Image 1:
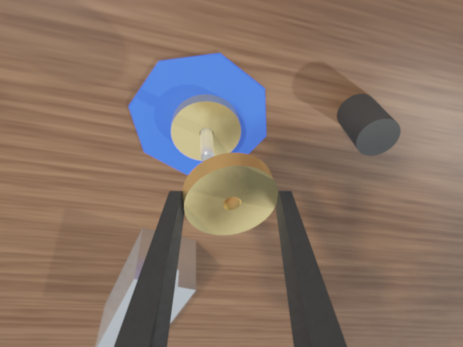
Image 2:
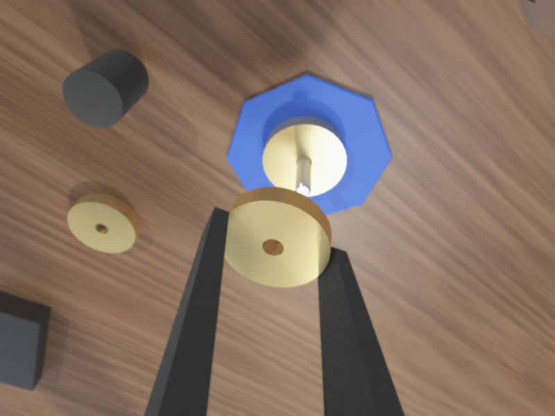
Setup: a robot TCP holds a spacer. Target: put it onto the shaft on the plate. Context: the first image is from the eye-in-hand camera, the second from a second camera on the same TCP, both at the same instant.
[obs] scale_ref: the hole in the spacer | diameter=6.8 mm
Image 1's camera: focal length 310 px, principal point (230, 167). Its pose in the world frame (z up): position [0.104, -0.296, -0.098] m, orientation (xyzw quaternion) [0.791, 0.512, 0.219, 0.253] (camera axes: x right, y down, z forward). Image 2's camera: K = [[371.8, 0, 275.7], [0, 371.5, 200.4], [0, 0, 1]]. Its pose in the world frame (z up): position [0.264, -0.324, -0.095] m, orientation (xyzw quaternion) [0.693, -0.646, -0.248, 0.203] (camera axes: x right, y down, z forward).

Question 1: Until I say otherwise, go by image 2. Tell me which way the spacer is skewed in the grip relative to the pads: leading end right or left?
right
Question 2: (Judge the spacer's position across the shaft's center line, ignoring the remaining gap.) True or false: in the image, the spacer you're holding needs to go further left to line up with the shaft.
False
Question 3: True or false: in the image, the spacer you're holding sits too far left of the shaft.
True
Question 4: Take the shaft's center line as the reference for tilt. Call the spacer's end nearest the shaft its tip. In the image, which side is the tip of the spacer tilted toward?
Right
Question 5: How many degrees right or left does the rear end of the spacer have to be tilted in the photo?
5° right.
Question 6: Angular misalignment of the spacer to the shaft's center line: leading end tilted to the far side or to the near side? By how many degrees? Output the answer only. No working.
far side, 2°
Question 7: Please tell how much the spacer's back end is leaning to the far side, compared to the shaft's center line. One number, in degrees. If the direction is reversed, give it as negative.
-2
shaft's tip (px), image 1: (207, 158)
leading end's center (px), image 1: (228, 189)
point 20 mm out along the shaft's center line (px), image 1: (209, 187)
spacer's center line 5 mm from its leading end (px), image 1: (230, 198)
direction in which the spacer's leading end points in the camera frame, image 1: [-0.19, -0.61, 0.77]
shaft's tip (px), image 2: (302, 191)
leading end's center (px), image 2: (277, 231)
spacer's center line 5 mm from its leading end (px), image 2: (274, 241)
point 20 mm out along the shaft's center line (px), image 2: (301, 225)
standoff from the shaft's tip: 24.4 mm
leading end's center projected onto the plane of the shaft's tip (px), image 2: (282, 188)
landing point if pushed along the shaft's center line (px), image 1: (223, 152)
